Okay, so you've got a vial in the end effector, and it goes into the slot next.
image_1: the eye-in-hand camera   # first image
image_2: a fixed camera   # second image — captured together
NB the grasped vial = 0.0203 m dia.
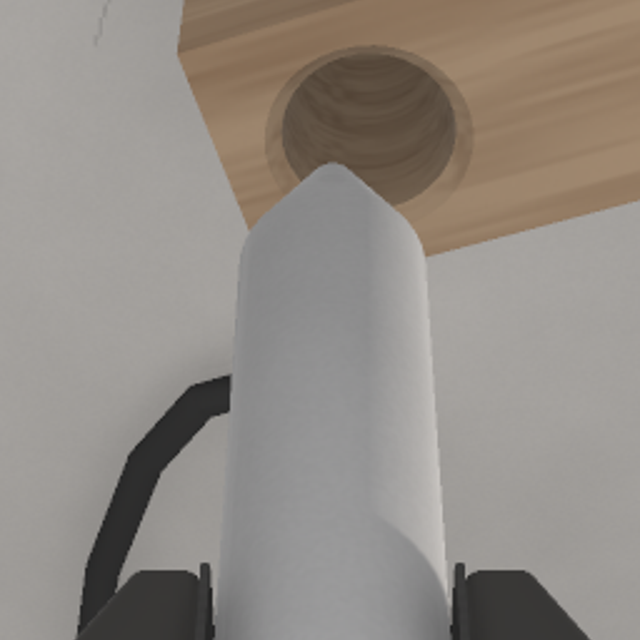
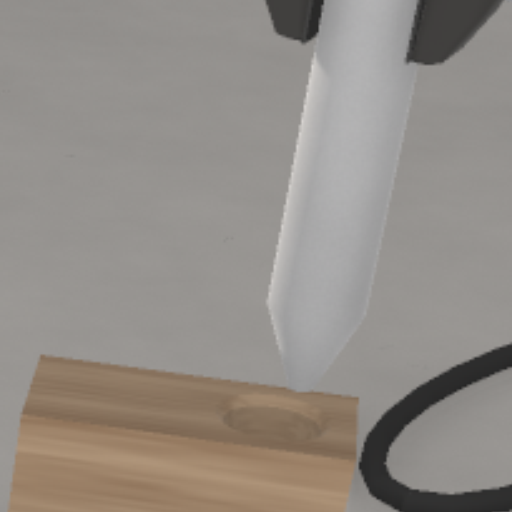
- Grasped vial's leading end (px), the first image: (332, 182)
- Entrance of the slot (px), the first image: (369, 142)
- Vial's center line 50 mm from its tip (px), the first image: (332, 456)
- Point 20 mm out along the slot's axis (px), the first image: (371, 234)
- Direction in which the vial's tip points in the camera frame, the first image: [0.00, -0.70, 0.72]
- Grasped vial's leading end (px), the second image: (300, 387)
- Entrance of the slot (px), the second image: (273, 417)
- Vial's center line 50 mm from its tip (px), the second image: (345, 162)
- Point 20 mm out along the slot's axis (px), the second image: (290, 331)
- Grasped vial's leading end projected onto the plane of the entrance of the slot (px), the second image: (293, 421)
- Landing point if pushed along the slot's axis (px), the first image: (332, 147)
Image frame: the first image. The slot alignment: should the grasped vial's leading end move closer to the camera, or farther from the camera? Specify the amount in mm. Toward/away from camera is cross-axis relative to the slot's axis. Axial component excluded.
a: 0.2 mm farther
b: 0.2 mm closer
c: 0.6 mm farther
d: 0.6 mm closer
d
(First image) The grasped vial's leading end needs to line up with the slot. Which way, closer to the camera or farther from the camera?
Closer
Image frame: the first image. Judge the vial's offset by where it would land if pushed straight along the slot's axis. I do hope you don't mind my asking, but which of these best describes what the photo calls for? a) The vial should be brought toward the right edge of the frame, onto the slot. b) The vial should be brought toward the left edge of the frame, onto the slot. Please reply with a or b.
a
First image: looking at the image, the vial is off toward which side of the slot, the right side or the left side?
the left side
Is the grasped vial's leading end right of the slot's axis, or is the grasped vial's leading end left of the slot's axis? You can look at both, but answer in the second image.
Right
